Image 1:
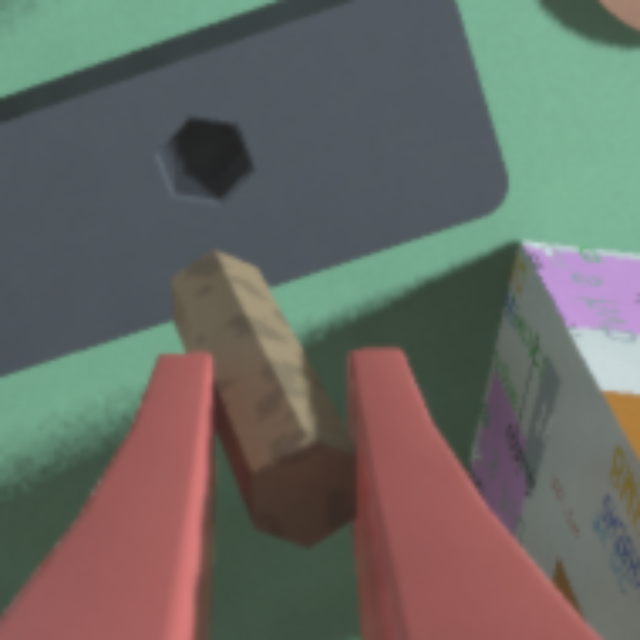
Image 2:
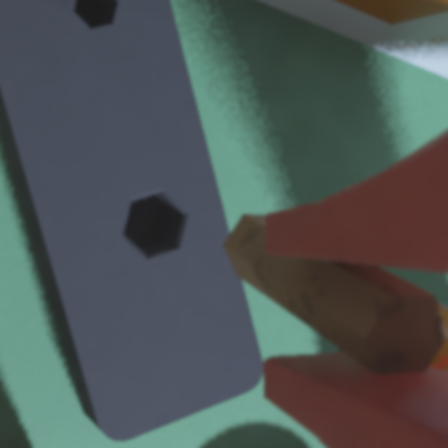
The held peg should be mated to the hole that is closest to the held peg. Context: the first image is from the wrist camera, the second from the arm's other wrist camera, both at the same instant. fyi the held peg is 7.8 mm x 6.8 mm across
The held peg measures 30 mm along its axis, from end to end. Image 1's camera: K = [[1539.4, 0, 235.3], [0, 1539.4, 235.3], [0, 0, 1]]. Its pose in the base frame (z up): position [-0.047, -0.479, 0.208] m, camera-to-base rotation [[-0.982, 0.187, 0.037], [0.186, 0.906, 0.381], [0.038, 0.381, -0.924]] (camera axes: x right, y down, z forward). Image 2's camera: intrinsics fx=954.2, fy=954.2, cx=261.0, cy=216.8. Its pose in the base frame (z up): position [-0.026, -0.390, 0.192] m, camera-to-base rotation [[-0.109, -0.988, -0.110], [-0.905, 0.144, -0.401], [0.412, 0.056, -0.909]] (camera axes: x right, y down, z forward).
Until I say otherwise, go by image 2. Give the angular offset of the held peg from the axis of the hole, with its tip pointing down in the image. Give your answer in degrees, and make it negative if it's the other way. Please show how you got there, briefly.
Tip at [256, 244]
20 mm back along its center line: [347, 300]
If it were straight, that would be at [349, 263]
The difference has a component of 36.2 px down in the image
At about 11.42 px/mm, that's 36.2 / 11.42 = 3.2 mm
Its rear end leans asin(3.2 / 20) = 9° that way, so its tip points up in the image
Final answer: -9
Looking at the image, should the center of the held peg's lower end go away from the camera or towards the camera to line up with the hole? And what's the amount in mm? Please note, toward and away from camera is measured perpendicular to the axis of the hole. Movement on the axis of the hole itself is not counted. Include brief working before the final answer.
Image 2: tip at [256, 244], hole at [155, 223]
Image 1: tip at [215, 295], hole at [204, 161]
Let g be the gap along the axis, d the offset away from image 2's camera, and s the offset downward in image 2
s ≈ 0.1 mm
In image 2 it looks 11.0 mm out along the axis: 0.32 g + 0.95 d = 11.0
In image 1 it looks 10.4 mm out along the axis: 0.34 g - 0.92 d + 0.18 s = 10.4
Solving: g = 32.4 mm, d = 0.7 mm
Final answer: Towards, 0.7 mm
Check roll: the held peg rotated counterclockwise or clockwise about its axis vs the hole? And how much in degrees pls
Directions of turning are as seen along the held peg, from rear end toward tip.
Clockwise, 17°
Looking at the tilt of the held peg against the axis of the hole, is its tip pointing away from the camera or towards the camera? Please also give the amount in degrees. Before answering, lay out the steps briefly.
If it were straight, the held peg would be seen about 25° from end-on
It's seen about 28° from end-on
Its rear end leans 28 - 25 = 3° away from the camera, so its tip points towards the camera
Final answer: Towards, 3°
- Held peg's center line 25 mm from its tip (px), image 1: [289, 454]
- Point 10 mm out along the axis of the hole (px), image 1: [206, 198]
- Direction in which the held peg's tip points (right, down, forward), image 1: [-0.20, -0.36, 0.91]
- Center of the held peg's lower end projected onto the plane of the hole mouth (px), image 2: [159, 225]
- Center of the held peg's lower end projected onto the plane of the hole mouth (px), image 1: [206, 155]
